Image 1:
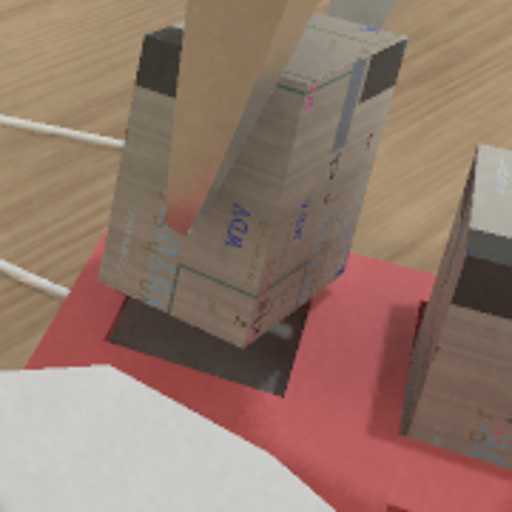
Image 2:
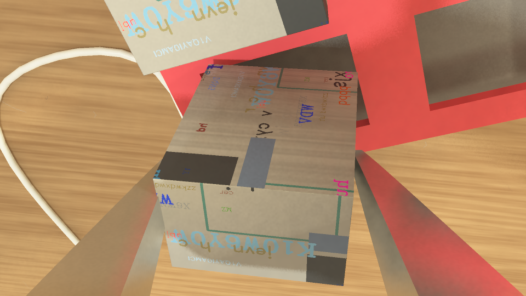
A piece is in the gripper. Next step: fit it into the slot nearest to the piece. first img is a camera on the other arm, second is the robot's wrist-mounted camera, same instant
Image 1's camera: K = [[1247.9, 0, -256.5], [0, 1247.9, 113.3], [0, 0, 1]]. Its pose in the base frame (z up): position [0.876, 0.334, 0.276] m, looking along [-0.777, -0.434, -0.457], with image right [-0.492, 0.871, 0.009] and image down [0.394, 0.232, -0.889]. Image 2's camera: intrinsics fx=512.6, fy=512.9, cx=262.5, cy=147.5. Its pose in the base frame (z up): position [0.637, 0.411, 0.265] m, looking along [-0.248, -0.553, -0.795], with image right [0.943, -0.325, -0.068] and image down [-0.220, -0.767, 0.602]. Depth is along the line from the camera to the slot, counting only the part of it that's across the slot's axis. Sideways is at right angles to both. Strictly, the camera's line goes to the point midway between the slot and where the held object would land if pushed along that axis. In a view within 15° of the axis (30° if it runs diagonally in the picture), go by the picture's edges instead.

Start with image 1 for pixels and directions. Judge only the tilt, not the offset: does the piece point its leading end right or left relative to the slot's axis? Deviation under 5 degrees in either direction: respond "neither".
neither
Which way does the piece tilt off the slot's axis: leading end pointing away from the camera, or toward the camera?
Toward
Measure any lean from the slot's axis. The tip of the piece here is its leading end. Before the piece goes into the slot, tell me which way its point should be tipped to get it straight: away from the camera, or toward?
Away
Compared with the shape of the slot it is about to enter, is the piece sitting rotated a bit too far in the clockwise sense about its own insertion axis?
Yes
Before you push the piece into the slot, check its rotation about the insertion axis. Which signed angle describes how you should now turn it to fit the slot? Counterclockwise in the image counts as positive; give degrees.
+17°
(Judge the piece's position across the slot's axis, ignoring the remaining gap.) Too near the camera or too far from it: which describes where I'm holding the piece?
Too far from it.
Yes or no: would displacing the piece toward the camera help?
Yes
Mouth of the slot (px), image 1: [216, 305]
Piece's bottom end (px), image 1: [222, 278]
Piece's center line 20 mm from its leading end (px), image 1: [239, 204]
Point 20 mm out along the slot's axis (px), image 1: [231, 236]
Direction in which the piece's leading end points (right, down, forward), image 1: [-0.06, 0.92, 0.38]
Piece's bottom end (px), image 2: [282, 110]
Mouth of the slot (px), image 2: [286, 99]
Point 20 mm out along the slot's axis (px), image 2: [284, 129]
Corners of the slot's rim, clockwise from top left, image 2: [199, 73], [346, 33], [370, 124], [236, 155]
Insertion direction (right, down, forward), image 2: [0.07, -0.60, 0.80]
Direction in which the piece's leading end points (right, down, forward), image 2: [0.16, -0.62, 0.77]
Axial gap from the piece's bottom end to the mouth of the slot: 7 mm
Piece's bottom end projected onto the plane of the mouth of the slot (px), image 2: [282, 100]
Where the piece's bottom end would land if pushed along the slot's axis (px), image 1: [217, 301]
